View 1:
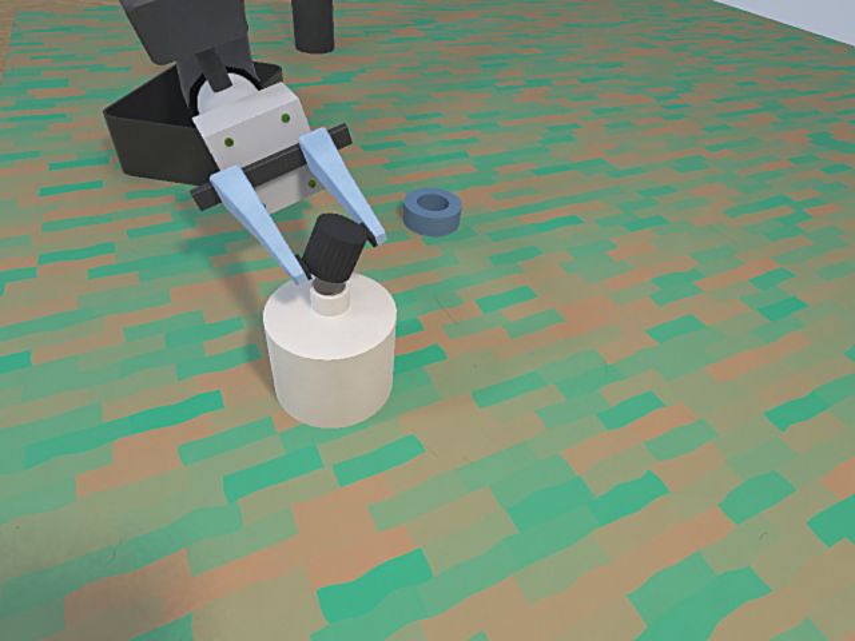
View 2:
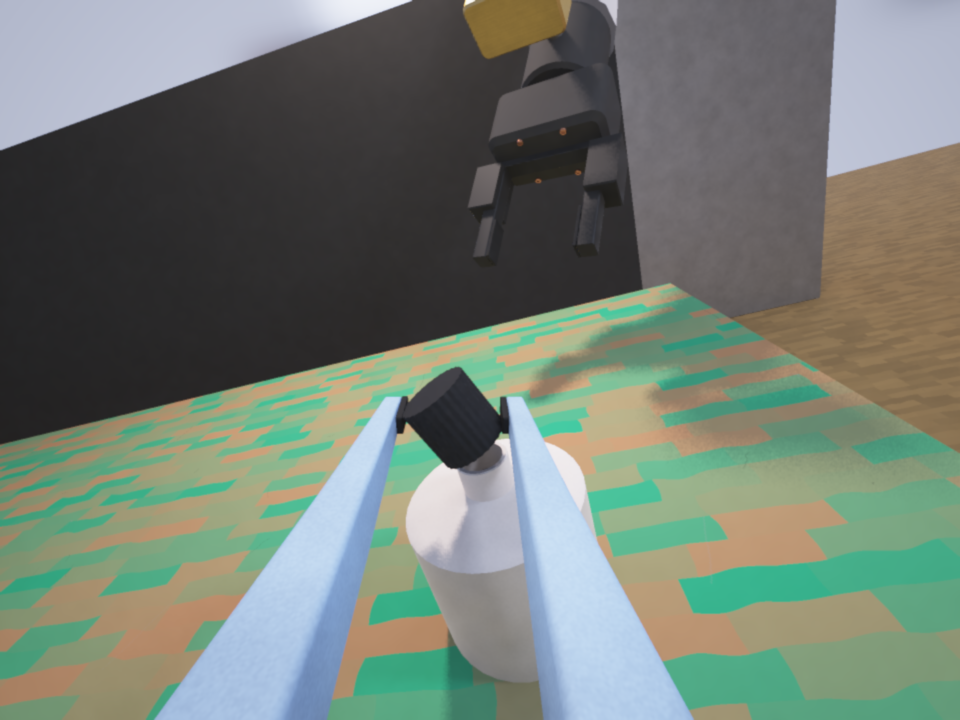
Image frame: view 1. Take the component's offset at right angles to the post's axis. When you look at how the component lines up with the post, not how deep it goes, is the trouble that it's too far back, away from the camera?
Yes
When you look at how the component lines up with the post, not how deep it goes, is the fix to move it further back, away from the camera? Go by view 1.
No
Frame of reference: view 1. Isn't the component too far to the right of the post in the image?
No
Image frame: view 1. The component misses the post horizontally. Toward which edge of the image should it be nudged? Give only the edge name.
right
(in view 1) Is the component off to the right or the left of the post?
It's off to the left.
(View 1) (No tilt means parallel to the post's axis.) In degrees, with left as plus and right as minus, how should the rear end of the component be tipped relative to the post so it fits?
+21°
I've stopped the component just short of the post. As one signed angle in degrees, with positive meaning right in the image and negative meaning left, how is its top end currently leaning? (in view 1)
21°
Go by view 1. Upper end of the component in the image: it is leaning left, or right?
right
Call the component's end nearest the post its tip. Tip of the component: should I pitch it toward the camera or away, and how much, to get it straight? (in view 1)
Away, 4°
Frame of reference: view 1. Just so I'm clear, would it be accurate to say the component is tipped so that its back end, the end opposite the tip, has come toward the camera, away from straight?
No
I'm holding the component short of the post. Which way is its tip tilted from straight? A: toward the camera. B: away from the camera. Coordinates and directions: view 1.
A
